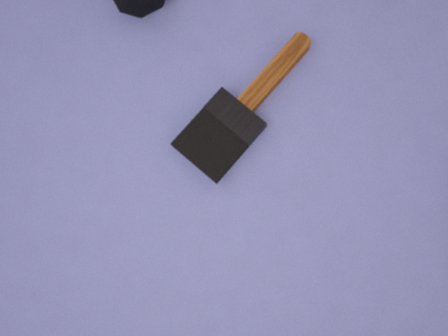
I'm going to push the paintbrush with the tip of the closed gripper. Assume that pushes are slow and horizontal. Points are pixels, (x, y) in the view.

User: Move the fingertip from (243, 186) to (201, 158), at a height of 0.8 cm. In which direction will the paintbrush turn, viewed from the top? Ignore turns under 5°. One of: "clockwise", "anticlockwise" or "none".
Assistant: clockwise
